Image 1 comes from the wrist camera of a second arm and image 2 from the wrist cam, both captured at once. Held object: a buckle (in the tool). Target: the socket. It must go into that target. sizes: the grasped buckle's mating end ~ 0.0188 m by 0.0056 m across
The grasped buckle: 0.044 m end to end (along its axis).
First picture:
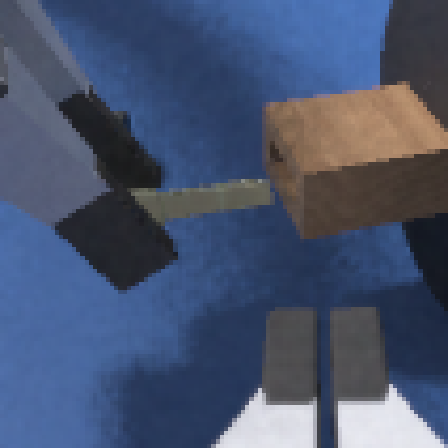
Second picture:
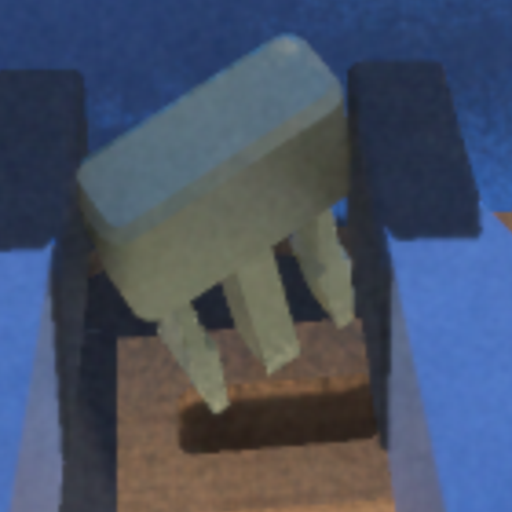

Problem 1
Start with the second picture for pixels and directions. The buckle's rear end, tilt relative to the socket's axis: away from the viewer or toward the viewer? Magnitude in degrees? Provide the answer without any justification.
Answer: toward, 2°

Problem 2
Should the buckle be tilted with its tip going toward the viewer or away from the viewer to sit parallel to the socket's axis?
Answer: toward

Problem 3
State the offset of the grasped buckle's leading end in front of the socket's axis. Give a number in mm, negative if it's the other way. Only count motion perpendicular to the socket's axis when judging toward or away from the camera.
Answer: -4.8

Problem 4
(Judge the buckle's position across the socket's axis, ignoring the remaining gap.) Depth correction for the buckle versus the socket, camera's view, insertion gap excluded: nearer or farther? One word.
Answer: nearer

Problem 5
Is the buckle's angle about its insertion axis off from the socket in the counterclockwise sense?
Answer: Yes.

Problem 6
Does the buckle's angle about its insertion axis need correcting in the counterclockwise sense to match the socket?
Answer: No.

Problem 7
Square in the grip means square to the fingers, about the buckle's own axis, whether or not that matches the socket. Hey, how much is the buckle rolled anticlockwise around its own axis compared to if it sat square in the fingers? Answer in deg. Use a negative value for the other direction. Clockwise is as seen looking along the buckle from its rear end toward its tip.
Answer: 32
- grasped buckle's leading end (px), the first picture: (262, 191)
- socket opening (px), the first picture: (283, 171)
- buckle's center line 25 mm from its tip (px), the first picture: (165, 205)
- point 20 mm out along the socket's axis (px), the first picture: (206, 184)
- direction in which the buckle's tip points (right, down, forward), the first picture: [0.93, -0.18, 0.32]
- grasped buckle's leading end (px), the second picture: (269, 344)
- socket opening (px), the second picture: (277, 413)
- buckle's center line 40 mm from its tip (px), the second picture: (210, 154)
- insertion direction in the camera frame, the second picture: [0.12, 0.56, 0.82]
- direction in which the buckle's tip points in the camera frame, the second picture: [0.13, 0.52, 0.85]
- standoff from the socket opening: 5.6 mm
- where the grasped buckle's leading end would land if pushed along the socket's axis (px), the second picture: (275, 368)
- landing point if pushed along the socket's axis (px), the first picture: (283, 187)

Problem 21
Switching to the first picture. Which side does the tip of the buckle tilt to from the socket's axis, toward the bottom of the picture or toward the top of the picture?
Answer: down

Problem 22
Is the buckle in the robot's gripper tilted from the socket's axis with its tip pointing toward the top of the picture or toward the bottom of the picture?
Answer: down
